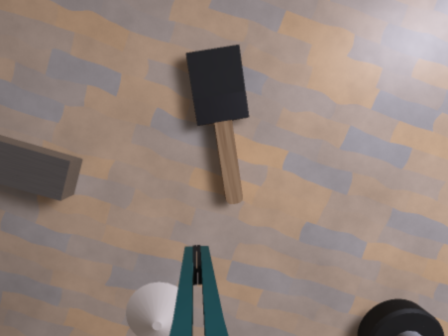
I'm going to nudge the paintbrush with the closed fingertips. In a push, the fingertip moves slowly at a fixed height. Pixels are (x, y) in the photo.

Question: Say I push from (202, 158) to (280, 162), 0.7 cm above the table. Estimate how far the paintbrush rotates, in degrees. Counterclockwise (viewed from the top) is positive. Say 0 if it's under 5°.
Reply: 39
